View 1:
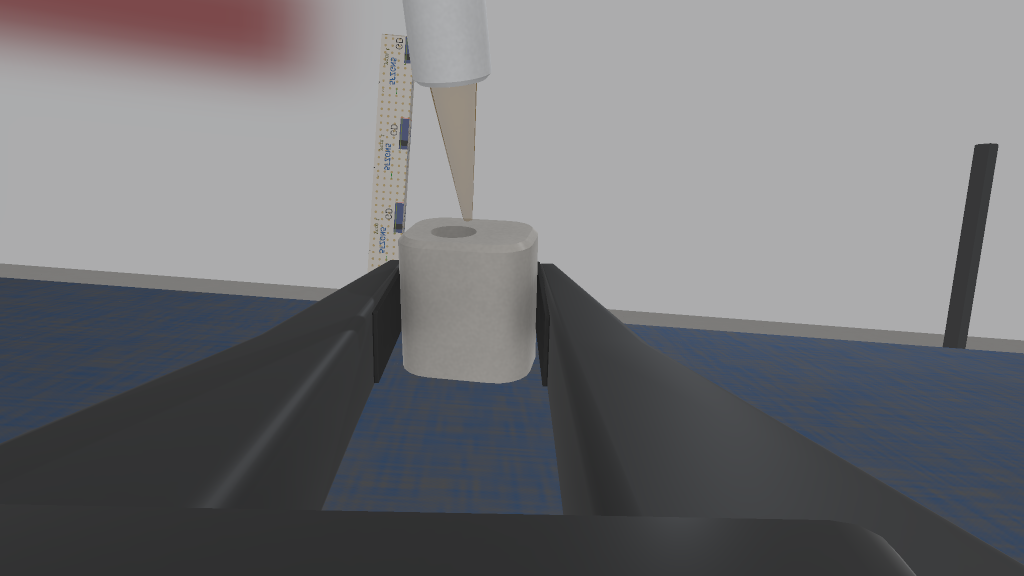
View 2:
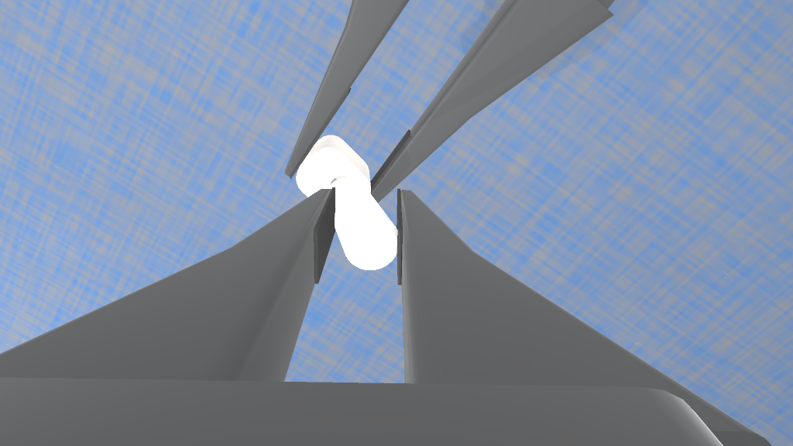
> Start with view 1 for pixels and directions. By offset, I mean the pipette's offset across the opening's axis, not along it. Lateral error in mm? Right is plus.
2.9 mm
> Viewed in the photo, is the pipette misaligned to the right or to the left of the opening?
Right
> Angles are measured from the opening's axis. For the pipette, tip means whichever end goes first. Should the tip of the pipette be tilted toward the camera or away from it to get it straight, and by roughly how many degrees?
Toward the camera, 6.6°
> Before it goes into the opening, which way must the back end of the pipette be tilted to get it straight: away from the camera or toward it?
The back end must be tilted 6.6° away from the camera.
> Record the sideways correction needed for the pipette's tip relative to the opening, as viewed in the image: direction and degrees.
Left, 5.4°
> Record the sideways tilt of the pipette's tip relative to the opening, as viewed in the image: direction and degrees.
Right, 5.4°
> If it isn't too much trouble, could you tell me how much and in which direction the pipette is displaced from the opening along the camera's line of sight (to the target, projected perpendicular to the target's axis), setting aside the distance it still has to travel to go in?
1.6 mm toward the camera
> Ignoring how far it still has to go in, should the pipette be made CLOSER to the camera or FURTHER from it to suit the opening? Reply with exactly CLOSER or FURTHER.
FURTHER
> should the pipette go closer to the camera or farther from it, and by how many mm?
farther from the camera, 1.6 mm
